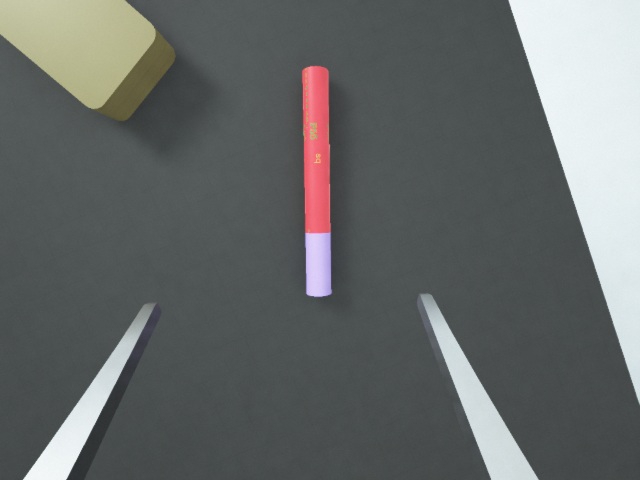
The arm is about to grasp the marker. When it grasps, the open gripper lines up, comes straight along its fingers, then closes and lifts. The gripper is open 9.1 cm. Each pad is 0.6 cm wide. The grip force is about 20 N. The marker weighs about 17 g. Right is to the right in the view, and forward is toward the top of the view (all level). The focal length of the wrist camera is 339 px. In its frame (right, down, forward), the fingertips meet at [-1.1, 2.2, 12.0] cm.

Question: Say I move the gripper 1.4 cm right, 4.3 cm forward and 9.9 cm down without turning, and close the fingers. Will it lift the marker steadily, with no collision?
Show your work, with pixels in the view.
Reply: Open fingertips: [250, 196] and [394, 192]
Their height above the table: 1.1 cm
Way in: clear.
The fingers overlap it by 0.7 cm from their tips.
Width at the pads: 1.5 cm
Once gripped, the pads press on it about 15° from head-on.
Weight: about 17 g
Center of mass: [317, 186]
The pads can hold that.
Answer: Yes

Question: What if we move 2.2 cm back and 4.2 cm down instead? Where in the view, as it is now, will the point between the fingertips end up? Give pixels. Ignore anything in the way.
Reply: [296, 322]

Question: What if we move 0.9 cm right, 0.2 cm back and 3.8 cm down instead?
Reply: [315, 285]

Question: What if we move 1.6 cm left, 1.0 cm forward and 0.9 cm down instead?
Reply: [247, 270]

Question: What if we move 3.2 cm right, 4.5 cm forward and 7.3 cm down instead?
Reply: [356, 188]
